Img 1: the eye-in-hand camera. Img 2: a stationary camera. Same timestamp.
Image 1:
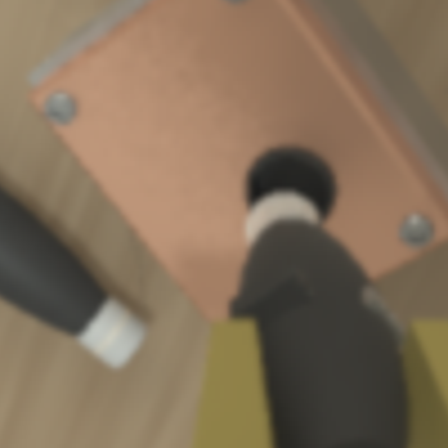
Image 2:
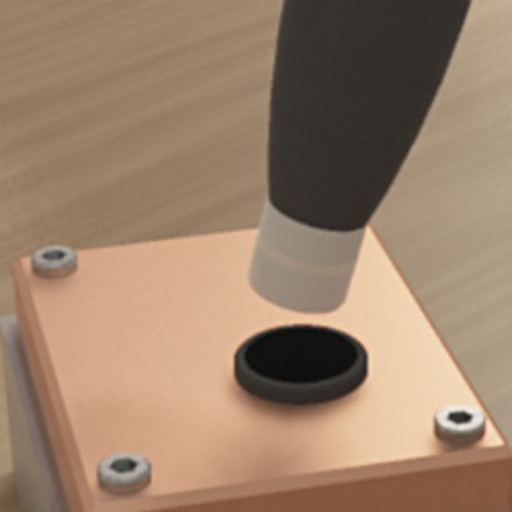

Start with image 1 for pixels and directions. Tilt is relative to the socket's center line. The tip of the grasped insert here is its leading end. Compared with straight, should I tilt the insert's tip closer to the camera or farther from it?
Closer to the camera.

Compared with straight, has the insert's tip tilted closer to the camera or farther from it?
Farther from the camera.

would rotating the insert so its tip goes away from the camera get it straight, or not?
no

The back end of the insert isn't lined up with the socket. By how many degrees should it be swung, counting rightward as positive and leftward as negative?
-11.0°

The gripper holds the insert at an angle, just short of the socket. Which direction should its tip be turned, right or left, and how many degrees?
Right, 11.0 degrees

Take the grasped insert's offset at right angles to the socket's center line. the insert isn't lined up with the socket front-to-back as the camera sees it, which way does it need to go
forward, toward the camera

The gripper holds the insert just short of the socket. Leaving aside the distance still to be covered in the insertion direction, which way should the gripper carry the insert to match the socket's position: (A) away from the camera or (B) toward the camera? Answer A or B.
B

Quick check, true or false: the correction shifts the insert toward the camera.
True
